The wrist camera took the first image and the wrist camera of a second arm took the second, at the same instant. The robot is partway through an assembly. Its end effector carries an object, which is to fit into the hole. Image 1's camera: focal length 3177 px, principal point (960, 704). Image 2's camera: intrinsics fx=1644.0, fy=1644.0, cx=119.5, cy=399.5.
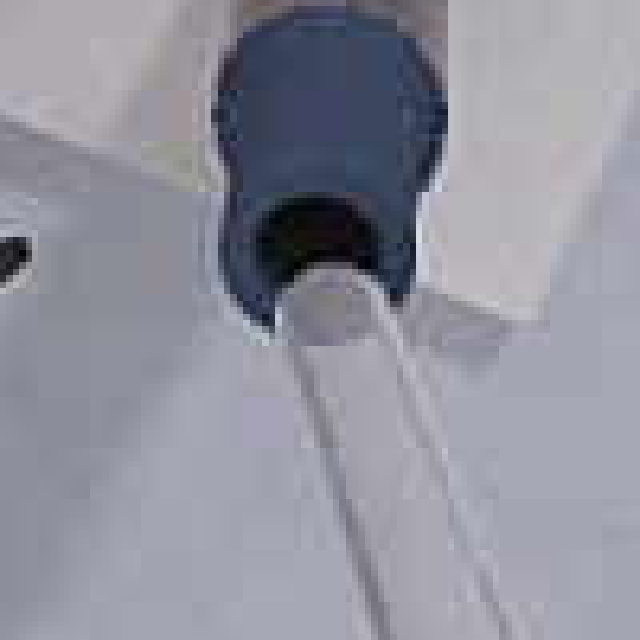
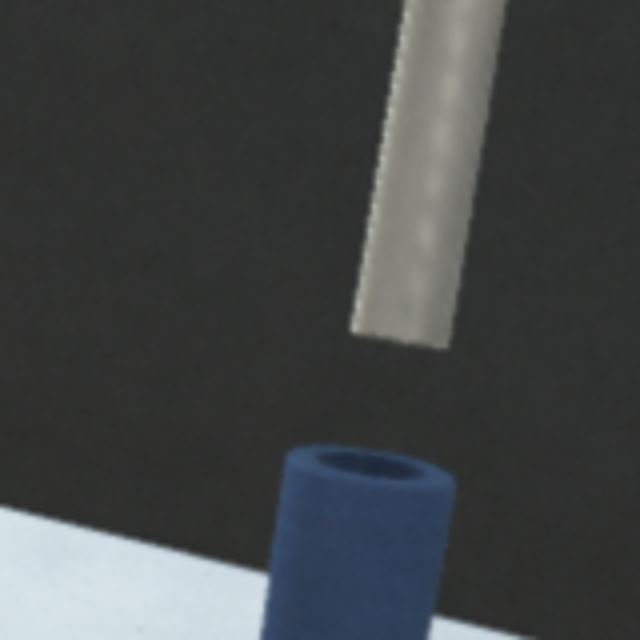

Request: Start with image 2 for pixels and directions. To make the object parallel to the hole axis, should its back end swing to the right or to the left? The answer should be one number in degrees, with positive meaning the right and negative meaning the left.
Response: 0
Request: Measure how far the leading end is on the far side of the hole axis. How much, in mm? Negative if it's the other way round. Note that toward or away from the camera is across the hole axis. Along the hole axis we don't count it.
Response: 2
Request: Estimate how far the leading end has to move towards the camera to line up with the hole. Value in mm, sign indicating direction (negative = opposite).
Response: 2
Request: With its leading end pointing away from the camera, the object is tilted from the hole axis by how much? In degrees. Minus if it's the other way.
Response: -9
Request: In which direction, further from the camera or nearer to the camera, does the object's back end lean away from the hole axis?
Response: Further
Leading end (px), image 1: (332, 318)
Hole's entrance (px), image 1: (317, 256)
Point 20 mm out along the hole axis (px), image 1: (309, 345)
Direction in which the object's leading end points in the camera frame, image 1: [-0.29, -0.46, 0.84]
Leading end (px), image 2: (399, 340)
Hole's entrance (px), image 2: (371, 465)
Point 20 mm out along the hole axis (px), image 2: (402, 265)
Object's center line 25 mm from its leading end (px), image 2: (441, 89)
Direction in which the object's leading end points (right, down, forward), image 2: [-0.16, 0.99, 0.02]
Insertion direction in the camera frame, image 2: [-0.13, 0.98, 0.18]
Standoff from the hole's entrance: 13 mm
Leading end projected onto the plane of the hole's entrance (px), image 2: (379, 463)
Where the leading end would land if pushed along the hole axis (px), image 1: (337, 263)
